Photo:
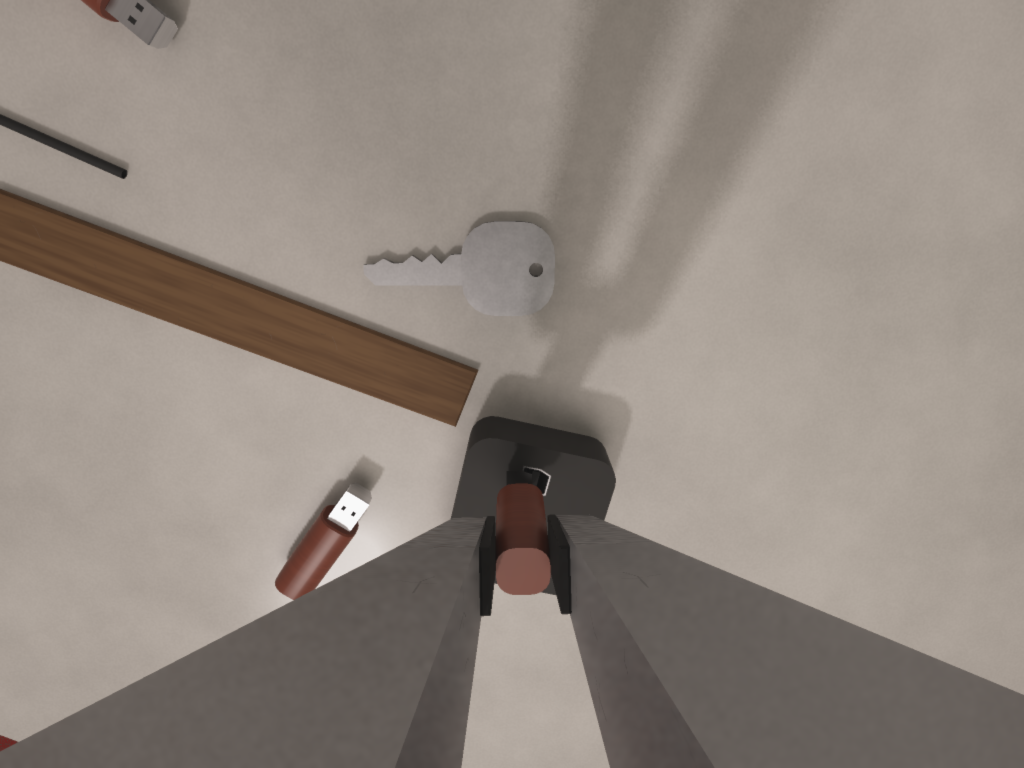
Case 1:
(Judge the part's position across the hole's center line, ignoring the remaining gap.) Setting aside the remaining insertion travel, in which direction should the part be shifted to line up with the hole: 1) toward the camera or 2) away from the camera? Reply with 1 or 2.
2

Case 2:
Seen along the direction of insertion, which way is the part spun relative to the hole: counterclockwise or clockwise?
It's spun counterclockwise.

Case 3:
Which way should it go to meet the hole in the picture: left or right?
Right
